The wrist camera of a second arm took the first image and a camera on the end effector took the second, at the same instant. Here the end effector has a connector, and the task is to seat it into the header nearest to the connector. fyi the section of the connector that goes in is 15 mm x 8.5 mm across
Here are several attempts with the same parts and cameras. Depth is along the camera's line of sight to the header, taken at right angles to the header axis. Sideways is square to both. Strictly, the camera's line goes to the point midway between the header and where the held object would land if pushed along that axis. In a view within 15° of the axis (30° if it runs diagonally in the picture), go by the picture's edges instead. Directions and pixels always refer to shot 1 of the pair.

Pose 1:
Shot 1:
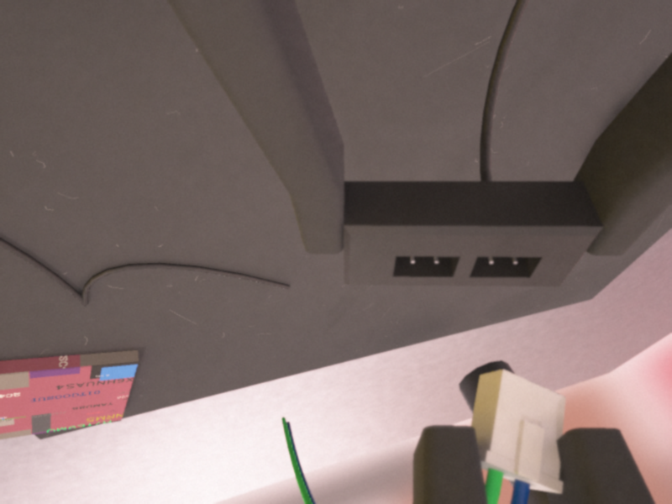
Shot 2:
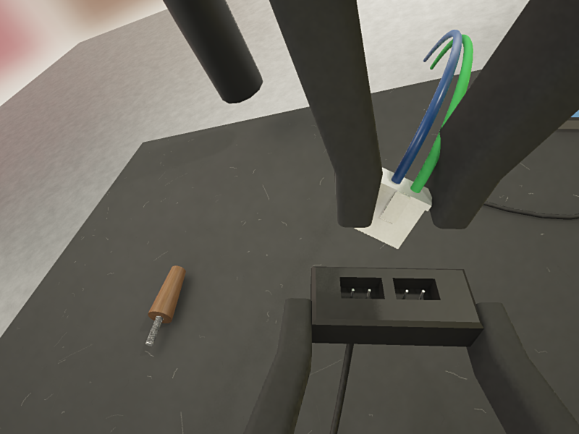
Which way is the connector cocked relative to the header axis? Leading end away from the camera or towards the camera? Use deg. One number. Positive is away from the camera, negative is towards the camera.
0

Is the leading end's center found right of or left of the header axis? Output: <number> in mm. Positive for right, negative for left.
-2.5

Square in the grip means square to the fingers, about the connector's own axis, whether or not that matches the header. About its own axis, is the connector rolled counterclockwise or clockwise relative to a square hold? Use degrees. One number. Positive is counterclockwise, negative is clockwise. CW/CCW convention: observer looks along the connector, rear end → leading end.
-18

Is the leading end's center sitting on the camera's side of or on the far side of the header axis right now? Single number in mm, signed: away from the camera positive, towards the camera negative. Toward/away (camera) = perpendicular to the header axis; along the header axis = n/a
1.8
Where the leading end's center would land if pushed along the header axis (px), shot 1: [495, 273]
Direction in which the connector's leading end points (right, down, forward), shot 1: [0.33, -0.83, 0.46]

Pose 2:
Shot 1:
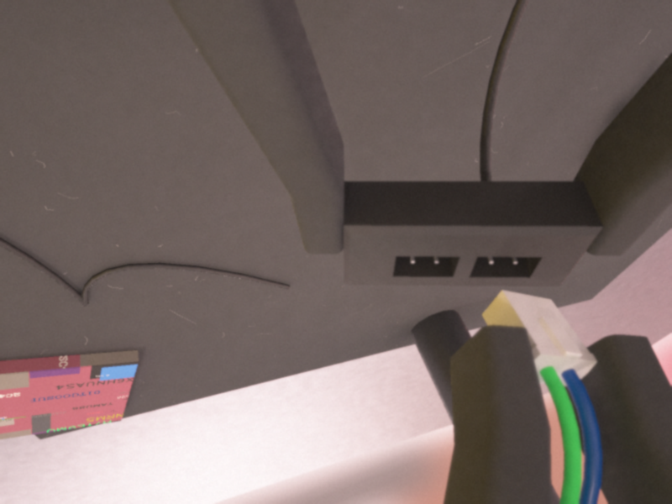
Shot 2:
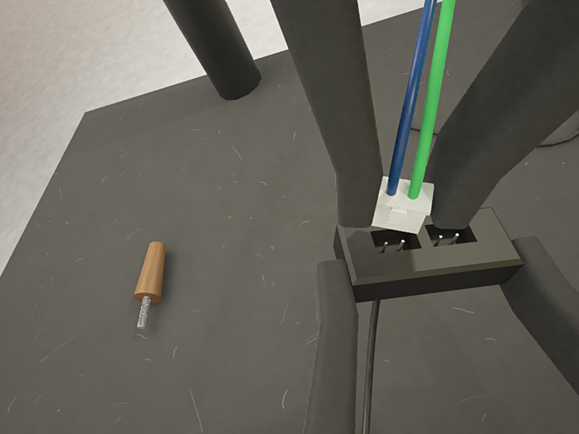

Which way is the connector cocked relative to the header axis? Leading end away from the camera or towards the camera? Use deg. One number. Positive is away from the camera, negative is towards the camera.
7

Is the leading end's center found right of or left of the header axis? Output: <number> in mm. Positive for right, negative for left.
0.3

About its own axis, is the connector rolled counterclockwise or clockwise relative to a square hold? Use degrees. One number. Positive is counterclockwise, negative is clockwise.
-13

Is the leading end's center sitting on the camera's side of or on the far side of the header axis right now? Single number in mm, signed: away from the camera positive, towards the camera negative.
2.8
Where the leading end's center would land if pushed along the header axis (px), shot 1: [507, 273]
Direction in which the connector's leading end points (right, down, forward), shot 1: [-0.16, -0.63, 0.76]

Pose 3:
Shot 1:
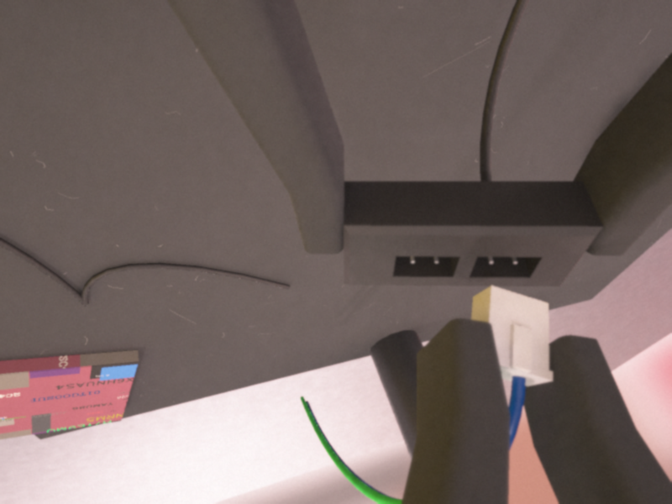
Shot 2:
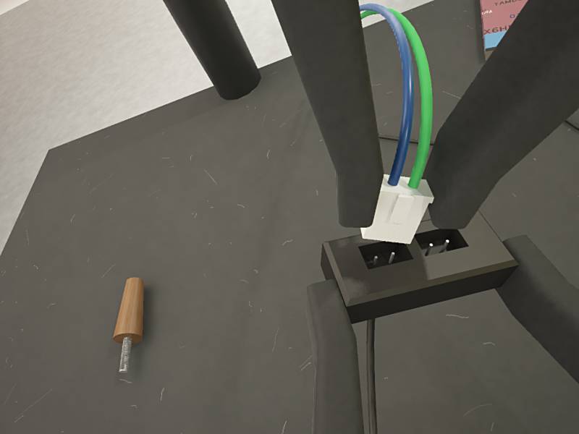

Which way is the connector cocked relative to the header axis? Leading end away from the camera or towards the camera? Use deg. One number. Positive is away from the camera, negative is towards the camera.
-4

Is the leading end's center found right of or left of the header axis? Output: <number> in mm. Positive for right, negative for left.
-0.6

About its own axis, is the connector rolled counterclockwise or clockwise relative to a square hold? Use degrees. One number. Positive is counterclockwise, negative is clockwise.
1

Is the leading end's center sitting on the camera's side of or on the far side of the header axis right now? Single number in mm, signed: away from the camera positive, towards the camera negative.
3.0
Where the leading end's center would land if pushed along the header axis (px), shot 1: [503, 274]
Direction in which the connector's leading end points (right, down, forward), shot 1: [0.22, -0.86, 0.45]

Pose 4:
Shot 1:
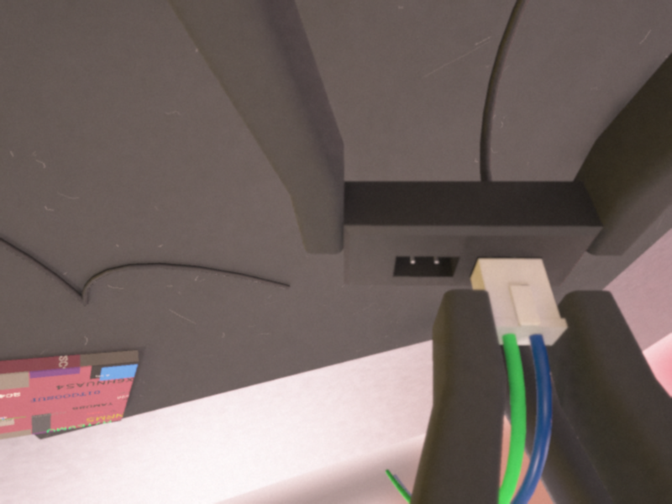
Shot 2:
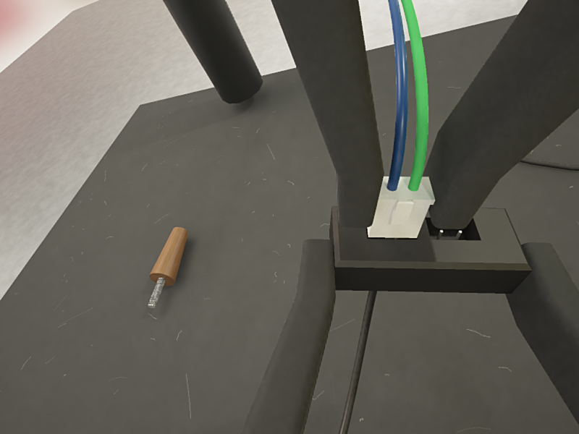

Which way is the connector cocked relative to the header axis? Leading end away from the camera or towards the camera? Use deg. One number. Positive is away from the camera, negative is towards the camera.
0

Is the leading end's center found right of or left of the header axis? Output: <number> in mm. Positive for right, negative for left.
0.0

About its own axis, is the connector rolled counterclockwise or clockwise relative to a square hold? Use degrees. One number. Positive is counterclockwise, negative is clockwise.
0

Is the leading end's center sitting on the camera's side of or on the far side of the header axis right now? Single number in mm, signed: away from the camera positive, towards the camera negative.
0.0
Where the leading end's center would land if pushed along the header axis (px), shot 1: [504, 267]
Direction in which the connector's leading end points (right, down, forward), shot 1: [0.02, -0.80, 0.61]
